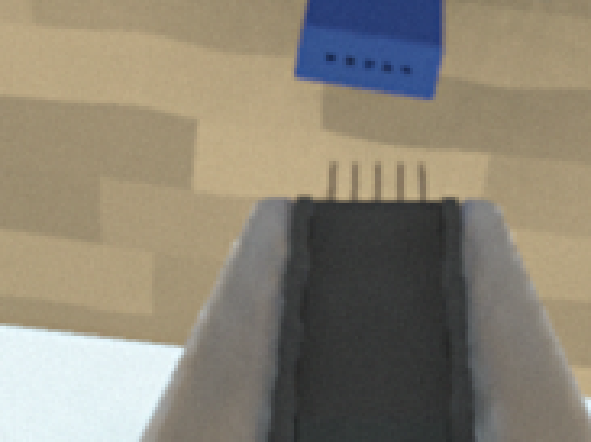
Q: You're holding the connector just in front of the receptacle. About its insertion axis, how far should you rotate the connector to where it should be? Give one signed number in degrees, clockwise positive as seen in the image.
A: +9°
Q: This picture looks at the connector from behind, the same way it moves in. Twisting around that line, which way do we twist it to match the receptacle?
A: Clockwise.
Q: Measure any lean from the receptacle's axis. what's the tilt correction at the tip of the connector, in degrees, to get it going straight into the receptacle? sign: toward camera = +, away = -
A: +2°
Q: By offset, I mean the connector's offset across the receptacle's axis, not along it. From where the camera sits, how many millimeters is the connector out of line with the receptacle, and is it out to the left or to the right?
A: 2 mm, to the right
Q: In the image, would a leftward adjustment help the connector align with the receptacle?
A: Yes
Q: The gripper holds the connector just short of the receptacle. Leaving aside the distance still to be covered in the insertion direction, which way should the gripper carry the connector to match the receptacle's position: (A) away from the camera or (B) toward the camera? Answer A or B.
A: A
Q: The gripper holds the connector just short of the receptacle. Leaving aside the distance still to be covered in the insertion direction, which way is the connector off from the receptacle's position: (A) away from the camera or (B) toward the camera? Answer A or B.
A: B
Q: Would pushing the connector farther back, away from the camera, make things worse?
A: No
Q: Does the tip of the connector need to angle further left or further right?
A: Further right
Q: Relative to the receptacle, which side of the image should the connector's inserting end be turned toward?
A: Right
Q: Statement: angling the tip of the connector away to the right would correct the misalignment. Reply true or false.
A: true
